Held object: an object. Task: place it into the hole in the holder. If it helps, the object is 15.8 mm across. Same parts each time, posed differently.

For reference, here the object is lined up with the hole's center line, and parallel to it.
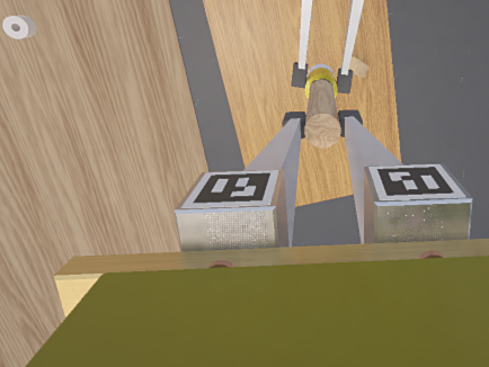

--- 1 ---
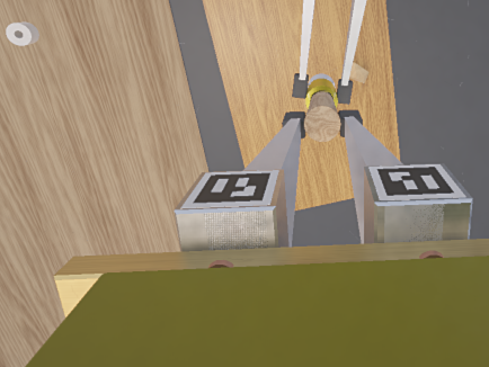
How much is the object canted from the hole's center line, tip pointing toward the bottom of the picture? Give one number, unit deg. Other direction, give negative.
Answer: 7
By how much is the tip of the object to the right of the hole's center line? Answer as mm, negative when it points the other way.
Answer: 0
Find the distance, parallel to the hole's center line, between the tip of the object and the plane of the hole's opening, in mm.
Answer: Unclear from nearly end-on: about 0 to 19 mm. A look from the side would help.

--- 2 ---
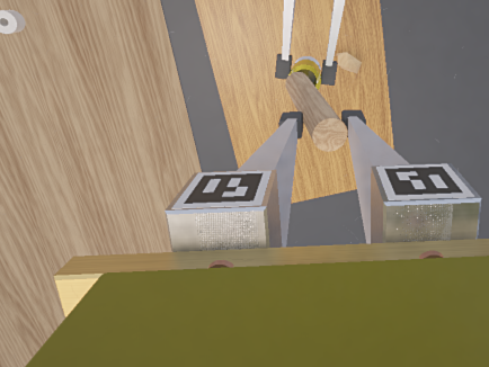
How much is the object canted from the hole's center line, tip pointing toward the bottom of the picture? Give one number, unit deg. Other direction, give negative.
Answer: -5
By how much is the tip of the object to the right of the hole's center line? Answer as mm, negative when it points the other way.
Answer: -4
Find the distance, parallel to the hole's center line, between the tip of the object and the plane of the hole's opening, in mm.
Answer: Unclear from nearly end-on: about 0 to 17 mm. A look from the side would help.

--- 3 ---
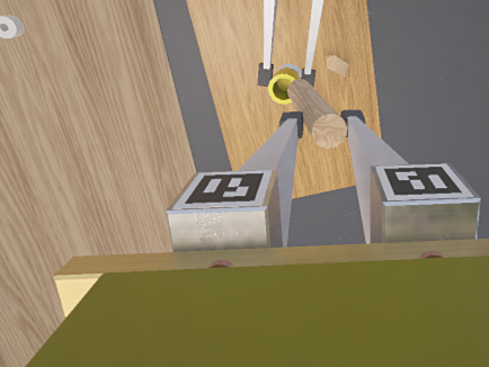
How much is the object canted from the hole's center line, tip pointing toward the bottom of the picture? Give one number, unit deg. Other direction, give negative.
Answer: 0
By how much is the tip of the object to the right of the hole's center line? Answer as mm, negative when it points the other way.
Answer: 12
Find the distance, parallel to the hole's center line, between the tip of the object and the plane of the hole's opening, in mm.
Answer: Unclear from nearly end-on: about 7 to 36 mm. A look from the side would help.

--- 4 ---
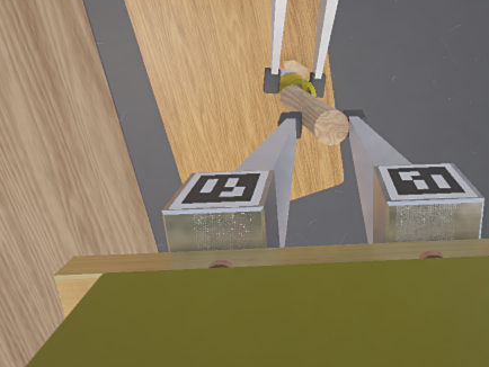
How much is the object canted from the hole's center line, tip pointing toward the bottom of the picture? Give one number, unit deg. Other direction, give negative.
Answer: 3
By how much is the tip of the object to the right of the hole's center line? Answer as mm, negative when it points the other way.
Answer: -5
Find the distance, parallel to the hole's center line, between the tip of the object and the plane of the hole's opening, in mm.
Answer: Unclear at this size: about 0 to 12 mm. A closer look would settle it.

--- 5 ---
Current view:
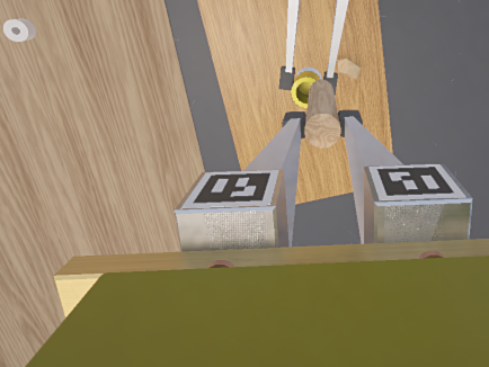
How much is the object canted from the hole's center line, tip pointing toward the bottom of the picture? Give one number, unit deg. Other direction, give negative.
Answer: 0
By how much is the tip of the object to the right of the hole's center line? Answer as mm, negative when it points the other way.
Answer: 10
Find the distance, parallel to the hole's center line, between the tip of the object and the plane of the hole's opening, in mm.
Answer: Unclear from nearly end-on: about 2 to 29 mm. A look from the side would help.

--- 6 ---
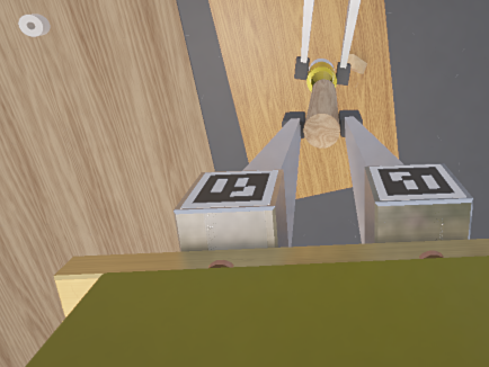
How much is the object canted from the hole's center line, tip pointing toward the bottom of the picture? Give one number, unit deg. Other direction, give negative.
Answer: 0
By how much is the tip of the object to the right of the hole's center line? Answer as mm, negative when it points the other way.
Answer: 1
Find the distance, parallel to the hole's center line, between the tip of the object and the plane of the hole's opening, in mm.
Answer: Unclear from nearly end-on: about 14 to 43 mm. A look from the side would help.

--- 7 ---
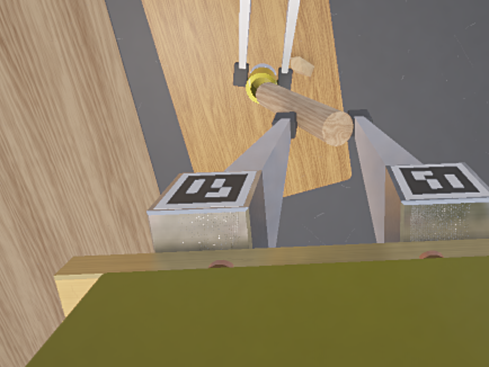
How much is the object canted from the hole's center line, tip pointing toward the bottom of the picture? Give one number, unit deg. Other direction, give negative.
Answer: 0
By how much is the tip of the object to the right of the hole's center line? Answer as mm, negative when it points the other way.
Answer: 4
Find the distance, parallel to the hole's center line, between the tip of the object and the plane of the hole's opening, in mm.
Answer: Unclear from nearly end-on: about 10 to 38 mm. A look from the side would help.
